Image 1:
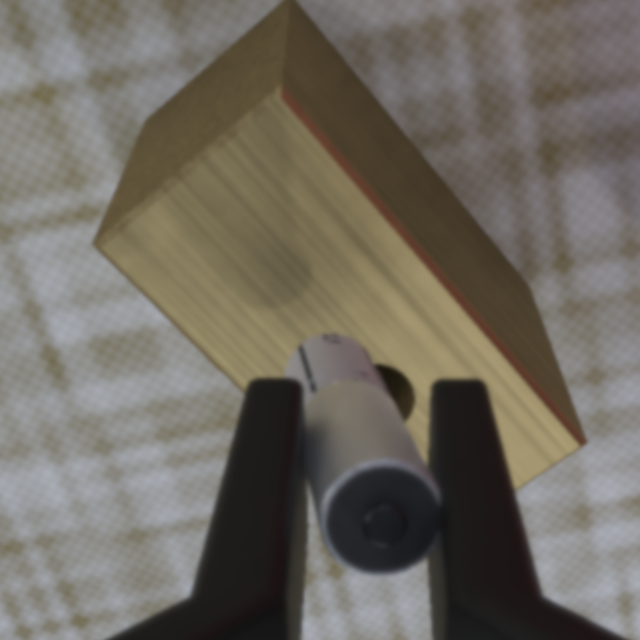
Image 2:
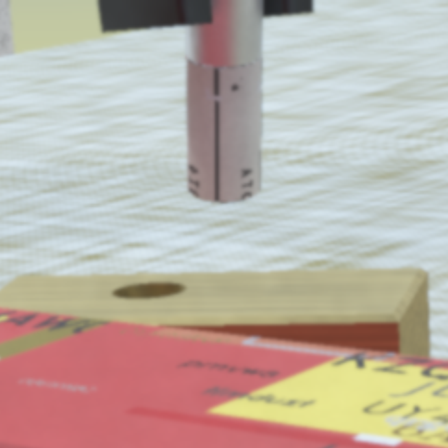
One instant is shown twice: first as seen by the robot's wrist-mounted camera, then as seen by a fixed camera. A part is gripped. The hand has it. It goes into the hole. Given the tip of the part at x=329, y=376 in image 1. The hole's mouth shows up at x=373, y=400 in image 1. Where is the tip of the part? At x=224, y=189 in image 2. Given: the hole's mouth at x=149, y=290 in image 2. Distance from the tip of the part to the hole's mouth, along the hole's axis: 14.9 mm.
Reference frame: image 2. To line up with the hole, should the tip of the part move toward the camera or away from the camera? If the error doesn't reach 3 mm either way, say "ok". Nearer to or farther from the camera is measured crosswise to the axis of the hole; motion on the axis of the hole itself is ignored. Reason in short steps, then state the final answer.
Image 2: leading end at x=224, y=189, hole at x=149, y=290
Image 1: leading end at x=329, y=376, hole at x=373, y=400
Let g be the gap along the axis, d the offset away from image 2's camera, and s the offset to the right in image 2
s ≈ 11.7 mm
In image 2 it looks 13.3 mm out along the axis: 0.98 g + 0.21 d = 13.3
In image 1 it looks -4.9 mm across the axis (right is positive): -0.66 d - 0.75 s = -4.9
Solving: g = 14.8 mm, d = -5.9 mm
Answer: Away
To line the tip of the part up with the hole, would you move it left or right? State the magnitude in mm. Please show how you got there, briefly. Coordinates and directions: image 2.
Leading end at x=224, y=189, hole at x=149, y=290
Gap along the axis ≈ 14.9 mm
Pushed straight in, it lands at x=230, y=293
Its miss has a component of 80.9 px right
Scale that way ≈ 6.91 px/mm
Offset = 80.9 / 6.91 = 11.7 mm
Answer: Left, 11.7 mm
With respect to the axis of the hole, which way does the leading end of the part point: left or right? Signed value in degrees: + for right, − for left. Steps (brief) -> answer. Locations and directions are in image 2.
Leading end at x=224, y=189
20 mm back along its center line: x=223, y=53
If it were straight, that would be at x=215, y=45
The difference has a component of 7.6 px right
At about 7.29 px/mm, that's 7.6 / 7.29 = 1.0 mm
Its back end leans asin(1.0 / 20) = 3° that way, so its leading end points left
Answer: -3
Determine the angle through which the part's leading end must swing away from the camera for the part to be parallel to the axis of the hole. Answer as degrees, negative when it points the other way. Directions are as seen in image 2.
-13
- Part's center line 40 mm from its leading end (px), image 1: x=376, y=502
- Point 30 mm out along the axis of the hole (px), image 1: x=384, y=532
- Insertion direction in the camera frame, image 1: [-0.05, -0.50, 0.86]
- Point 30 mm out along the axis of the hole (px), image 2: x=133, y=83
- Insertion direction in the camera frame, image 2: [0.08, 0.95, 0.32]
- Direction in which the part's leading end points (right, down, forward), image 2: [0.02, 0.85, 0.53]
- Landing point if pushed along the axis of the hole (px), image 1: x=328, y=320
